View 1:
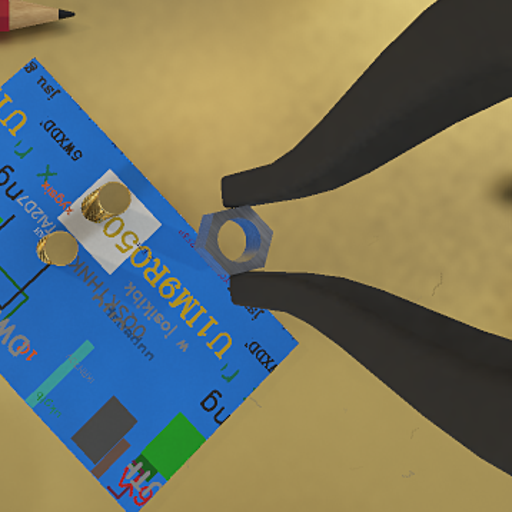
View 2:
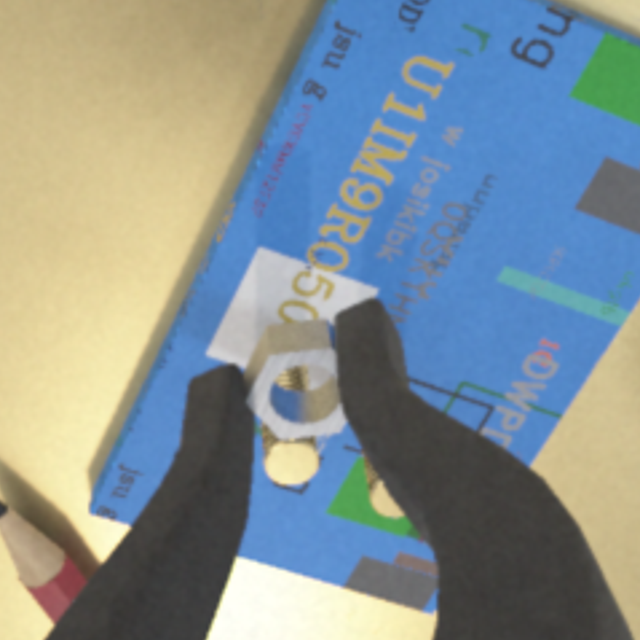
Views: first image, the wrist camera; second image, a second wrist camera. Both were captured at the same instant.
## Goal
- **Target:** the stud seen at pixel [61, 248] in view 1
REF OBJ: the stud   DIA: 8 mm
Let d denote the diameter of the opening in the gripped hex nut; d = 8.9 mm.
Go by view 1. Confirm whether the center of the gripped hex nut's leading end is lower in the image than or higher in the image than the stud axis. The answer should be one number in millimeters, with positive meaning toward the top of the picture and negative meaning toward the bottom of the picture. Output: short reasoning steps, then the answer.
Leading end at (226, 240), stud at (61, 248)
Gap along the axis ≈ 9.6 mm
Pushed straight on, it lands at (209, 241)
Its miss has a component of 6.8 px toward the top of the picture
Scale that way ≈ 4.43 px/mm
Offset = 6.8 / 4.43 = 1.5 mm
Answer: +1.5
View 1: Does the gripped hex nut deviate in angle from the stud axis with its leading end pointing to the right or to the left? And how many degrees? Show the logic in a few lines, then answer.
Leading end at (226, 240)
10 mm back along its center line: (246, 239)
If it were straight, that would be at (246, 239)
The difference has a component of 0.0 px to the right
At about 4.95 px/mm, that's 0.0 / 4.95 = 0.0 mm
Its rear end leans asin(0.0 / 10) = 0° that way
Answer: 0°
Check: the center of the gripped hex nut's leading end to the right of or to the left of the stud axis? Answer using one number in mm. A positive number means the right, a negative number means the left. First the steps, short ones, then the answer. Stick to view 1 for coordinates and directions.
Leading end at (226, 240), stud at (61, 248)
Gap along the axis ≈ 9.6 mm
Pushed straight on, it lands at (209, 241)
Its miss has a component of 148.6 px to the right
Scale that way ≈ 4.34 px/mm
Offset = 148.6 / 4.34 = 34.2 mm
Answer: +34.2
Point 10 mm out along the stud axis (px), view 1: (66, 247)
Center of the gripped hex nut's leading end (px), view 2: (301, 362)
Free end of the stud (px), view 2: (397, 497)
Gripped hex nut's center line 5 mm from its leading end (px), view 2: (304, 386)
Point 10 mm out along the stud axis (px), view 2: (407, 545)
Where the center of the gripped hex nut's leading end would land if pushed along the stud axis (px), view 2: (296, 320)
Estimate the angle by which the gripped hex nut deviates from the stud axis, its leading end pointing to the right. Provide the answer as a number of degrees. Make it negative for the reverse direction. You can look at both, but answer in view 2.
0
